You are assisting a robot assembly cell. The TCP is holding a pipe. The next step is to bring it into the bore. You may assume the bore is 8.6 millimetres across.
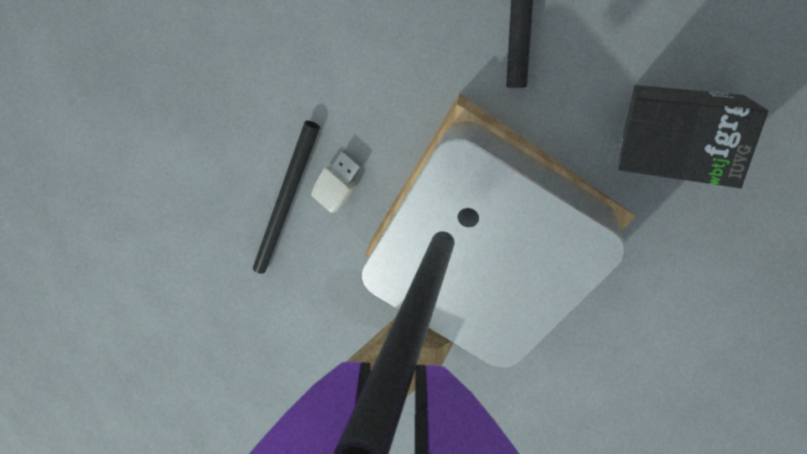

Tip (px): (442, 242)
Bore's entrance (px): (468, 217)
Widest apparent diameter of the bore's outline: 22 px
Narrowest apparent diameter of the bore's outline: 19 px
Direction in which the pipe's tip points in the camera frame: [0.21, -0.31, 0.93]
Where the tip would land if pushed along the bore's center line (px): (454, 211)
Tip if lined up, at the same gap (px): (458, 249)

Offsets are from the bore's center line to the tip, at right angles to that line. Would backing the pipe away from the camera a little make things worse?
No

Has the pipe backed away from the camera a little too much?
No

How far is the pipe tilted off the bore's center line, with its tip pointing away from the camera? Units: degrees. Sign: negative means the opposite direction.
10

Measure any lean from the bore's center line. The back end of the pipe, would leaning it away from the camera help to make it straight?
Yes
